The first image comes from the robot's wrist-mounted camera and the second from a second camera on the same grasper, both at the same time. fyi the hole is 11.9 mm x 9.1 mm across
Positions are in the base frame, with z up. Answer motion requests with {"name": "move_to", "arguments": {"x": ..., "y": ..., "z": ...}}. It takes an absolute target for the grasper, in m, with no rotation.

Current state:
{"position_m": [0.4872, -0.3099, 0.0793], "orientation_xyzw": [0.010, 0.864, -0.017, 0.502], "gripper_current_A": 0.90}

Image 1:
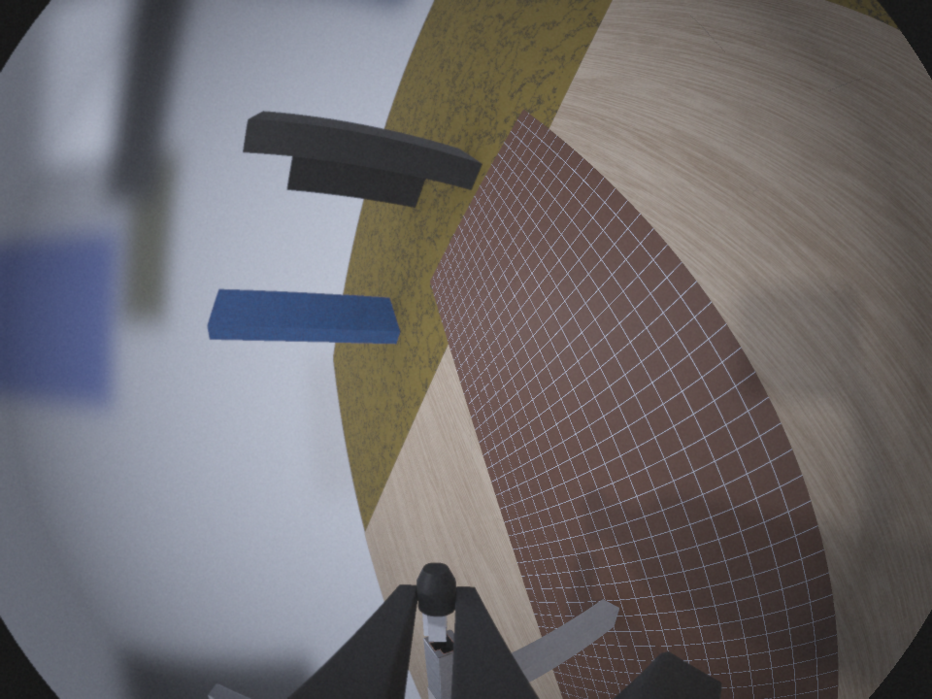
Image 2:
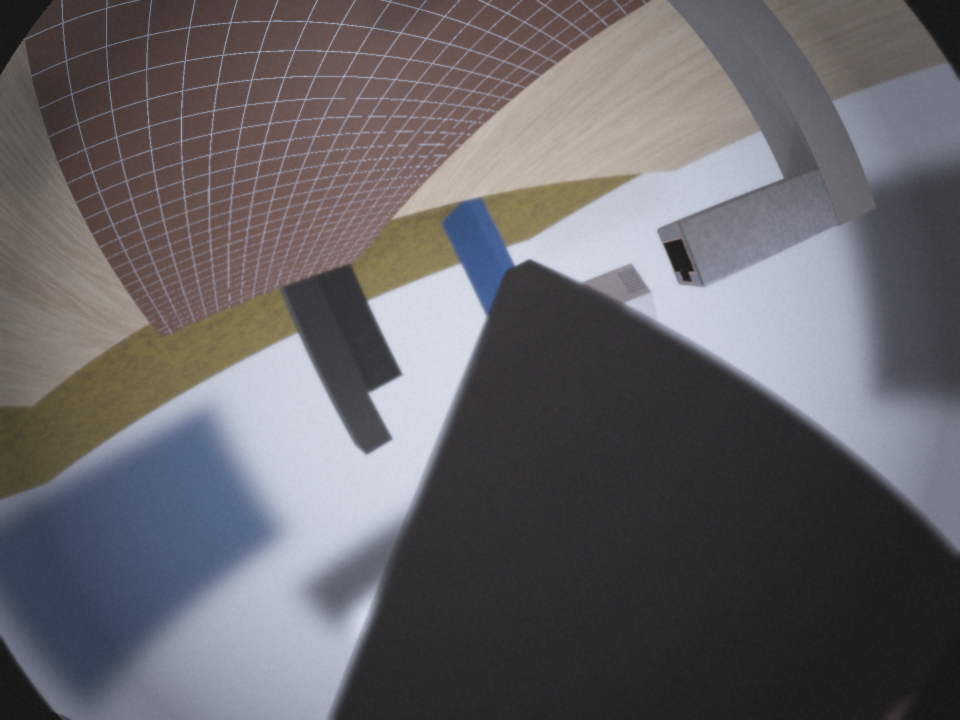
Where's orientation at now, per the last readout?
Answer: [0.010, 0.864, -0.017, 0.502]
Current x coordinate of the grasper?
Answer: 0.4872
